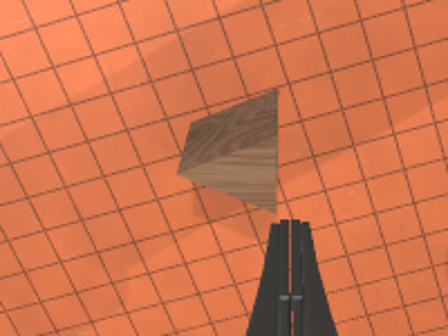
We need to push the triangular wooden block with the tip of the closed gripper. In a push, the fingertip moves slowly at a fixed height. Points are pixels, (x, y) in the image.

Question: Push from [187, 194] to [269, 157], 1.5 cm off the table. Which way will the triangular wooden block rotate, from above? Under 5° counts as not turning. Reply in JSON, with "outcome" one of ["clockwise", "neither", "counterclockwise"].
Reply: {"outcome": "counterclockwise"}

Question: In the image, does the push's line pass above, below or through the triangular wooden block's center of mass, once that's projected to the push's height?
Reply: Below it

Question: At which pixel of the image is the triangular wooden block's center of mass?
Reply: [246, 147]

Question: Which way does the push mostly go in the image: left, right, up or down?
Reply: right
